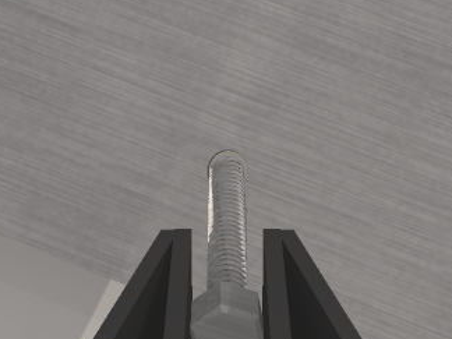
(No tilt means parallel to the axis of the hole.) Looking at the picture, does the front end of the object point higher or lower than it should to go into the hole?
higher

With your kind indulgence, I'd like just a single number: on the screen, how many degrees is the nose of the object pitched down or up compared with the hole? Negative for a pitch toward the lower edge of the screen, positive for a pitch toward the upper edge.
+31°
